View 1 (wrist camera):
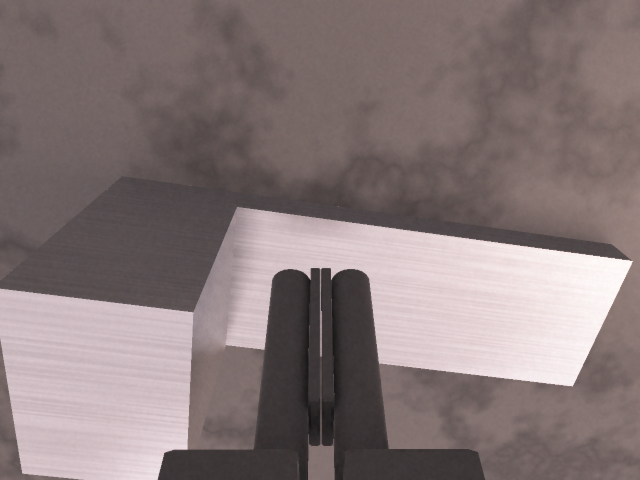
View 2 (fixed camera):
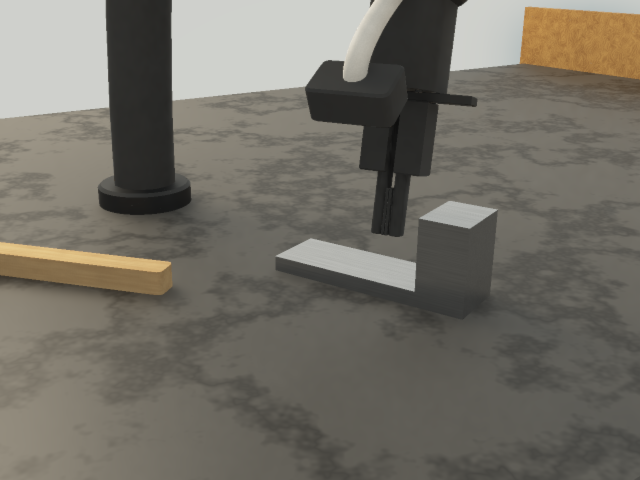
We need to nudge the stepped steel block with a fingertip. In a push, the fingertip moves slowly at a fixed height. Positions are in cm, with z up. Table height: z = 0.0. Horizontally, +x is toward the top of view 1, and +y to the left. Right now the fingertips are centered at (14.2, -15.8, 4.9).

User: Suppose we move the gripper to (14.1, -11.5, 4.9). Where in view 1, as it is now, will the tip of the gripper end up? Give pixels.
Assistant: (128, 296)

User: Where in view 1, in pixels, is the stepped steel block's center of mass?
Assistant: (260, 304)

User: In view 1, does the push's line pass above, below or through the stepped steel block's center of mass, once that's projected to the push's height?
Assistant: Above it

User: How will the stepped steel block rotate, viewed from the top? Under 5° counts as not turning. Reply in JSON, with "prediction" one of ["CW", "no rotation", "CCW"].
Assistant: {"prediction": "CCW"}

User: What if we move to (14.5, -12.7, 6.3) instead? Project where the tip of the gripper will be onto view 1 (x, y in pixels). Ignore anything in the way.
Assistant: (163, 320)
